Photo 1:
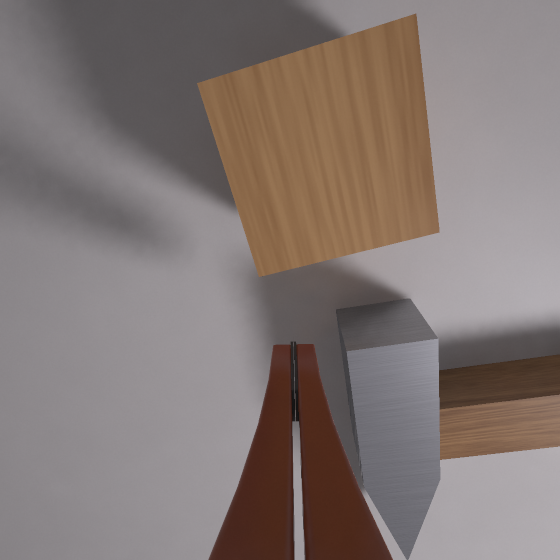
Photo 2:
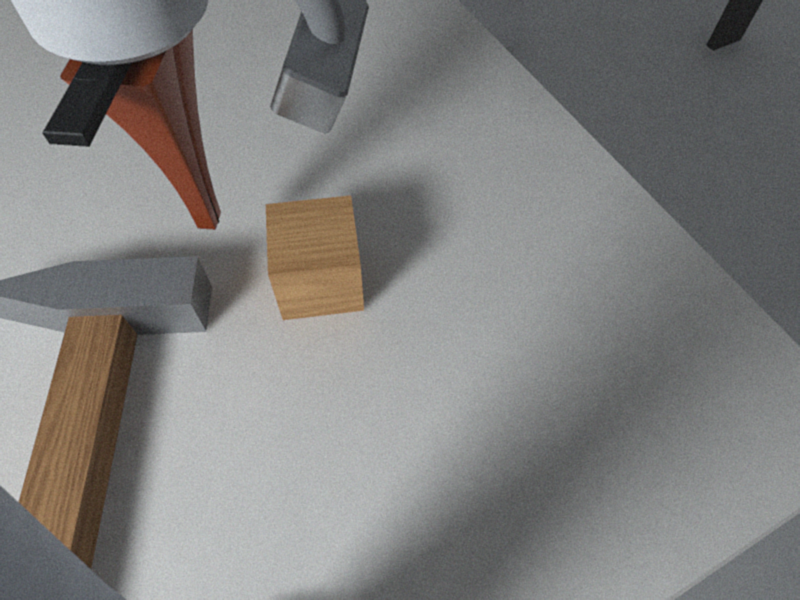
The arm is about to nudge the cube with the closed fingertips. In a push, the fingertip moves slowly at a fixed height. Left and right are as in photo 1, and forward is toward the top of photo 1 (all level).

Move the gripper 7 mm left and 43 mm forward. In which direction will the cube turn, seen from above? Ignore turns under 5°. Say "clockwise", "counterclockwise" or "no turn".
clockwise

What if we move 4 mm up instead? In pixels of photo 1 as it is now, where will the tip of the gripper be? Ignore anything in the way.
[294, 362]

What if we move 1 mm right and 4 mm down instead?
[296, 348]

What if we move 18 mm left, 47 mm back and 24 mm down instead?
[251, 412]

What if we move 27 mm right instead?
[375, 356]
